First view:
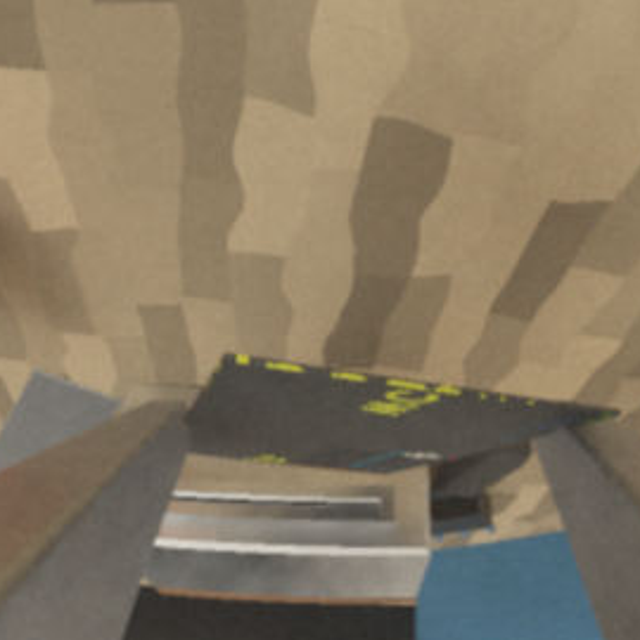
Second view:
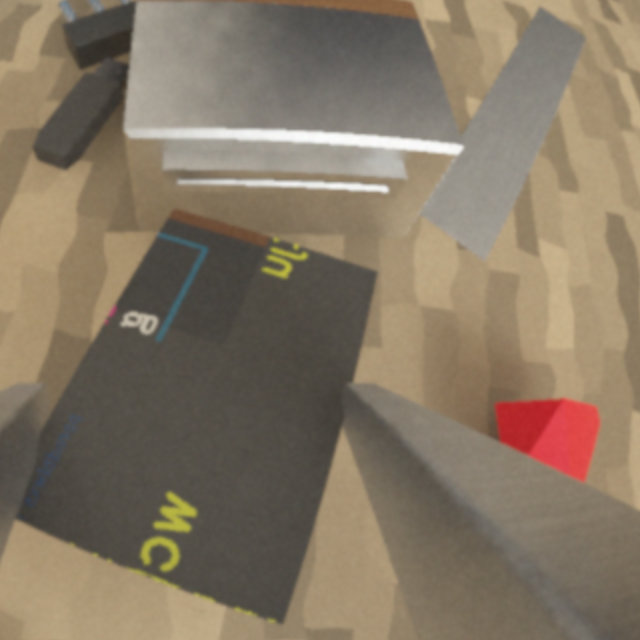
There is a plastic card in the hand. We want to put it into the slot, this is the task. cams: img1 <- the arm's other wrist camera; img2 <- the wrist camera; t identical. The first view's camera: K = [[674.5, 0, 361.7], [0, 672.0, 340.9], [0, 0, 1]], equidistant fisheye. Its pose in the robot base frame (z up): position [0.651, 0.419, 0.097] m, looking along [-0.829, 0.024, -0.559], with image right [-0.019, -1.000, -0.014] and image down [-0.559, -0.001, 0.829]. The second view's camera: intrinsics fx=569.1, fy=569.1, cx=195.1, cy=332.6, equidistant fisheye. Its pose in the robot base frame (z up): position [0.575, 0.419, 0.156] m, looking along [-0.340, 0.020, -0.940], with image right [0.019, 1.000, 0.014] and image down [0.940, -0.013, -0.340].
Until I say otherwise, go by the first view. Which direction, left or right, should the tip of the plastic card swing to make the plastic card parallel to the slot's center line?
Right
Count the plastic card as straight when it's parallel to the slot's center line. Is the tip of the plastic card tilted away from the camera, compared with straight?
Yes
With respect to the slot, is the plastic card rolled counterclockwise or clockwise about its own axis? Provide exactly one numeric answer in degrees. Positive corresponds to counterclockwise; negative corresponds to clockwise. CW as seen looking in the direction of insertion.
+1
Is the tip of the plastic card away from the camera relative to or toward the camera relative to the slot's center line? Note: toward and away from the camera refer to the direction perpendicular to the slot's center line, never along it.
Away
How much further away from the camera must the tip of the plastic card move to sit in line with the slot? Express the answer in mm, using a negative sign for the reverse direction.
-3
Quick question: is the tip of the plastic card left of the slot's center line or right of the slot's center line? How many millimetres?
Right, 5 mm
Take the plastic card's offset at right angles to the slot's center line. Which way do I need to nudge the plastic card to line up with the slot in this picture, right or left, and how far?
Left, 5 mm
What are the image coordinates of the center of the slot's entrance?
[270, 500]
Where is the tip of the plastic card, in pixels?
[278, 462]
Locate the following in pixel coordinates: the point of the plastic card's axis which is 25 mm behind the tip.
[308, 450]
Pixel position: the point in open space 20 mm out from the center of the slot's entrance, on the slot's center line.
[259, 470]
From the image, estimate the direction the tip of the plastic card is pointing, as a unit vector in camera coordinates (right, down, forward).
[-0.35, 0.27, 0.90]
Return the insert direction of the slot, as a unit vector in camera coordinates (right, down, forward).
[0.00, 0.56, 0.83]
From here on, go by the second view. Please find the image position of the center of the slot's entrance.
[286, 182]
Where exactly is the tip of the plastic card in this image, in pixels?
[274, 238]
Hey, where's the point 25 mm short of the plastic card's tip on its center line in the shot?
[244, 311]
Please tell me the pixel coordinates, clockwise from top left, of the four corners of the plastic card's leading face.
[179, 209], [372, 269], [371, 271], [178, 211]
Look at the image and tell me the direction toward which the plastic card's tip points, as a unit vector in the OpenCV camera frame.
[0.35, -0.75, 0.57]
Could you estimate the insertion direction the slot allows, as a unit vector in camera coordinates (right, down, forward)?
[0.00, -0.94, 0.34]
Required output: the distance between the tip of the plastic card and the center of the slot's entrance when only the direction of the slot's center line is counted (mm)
14 mm
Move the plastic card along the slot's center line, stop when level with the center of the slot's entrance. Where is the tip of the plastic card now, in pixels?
[271, 192]
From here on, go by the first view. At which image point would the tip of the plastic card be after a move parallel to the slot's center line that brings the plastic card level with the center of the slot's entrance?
[284, 484]
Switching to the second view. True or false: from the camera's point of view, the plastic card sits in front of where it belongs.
False
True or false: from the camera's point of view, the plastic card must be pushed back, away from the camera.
False
